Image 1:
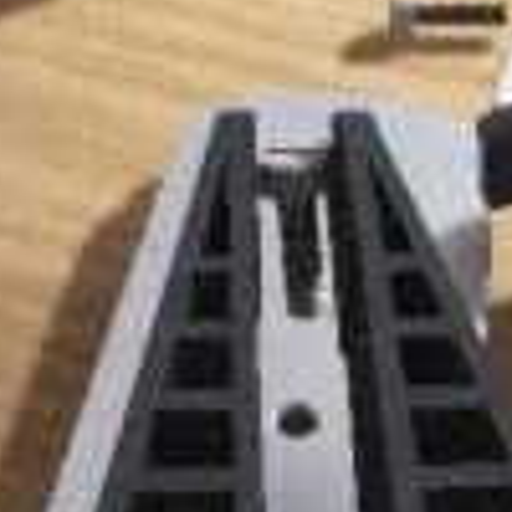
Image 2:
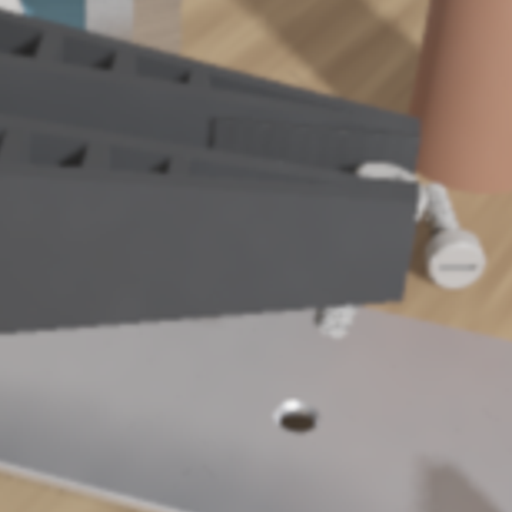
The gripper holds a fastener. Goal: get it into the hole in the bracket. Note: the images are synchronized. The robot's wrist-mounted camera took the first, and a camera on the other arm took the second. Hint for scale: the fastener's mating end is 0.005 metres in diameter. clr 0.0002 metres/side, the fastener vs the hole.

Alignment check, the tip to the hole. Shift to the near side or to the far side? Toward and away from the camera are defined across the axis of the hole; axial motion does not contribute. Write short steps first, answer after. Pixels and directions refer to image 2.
Image 2: tip at [330, 325], hole at [297, 417]
Image 1: tip at [306, 310], hole at [296, 419]
Let g be the gap along the axis, d the offset away from image 2's camera, and s the offset to the right in image 2
s ≈ 2.9 mm
In image 2 it looks 12.6 mm out along the axis: 0.75 g + 0.66 d - 0.01 s = 12.6
In image 1 it looks 1.4 mm across the axis (right is positive): -1.0 d - 0.02 s = 1.4
Solving: g = 18.1 mm, d = -1.5 mm
Answer: Far side
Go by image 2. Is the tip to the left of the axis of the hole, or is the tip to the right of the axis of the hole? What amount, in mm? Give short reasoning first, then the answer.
Tip at [330, 325], hole at [297, 417]
Gap along the axis ≈ 18.1 mm
Pushed straight in, it lands at [317, 426]
Its miss has a component of 20.8 px right
Scale that way ≈ 7.09 px/mm
Offset = 20.8 / 7.09 = 2.9 mm
Answer: Right, 2.9 mm
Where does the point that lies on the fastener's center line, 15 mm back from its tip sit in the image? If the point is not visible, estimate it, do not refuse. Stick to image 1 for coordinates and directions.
[297, 206]
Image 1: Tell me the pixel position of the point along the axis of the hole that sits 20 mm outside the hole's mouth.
[296, 318]
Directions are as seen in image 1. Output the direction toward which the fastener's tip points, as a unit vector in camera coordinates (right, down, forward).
[0.11, 0.93, 0.34]
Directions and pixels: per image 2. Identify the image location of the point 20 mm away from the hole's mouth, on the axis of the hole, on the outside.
[310, 305]
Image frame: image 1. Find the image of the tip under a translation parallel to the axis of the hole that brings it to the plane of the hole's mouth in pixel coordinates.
[306, 402]
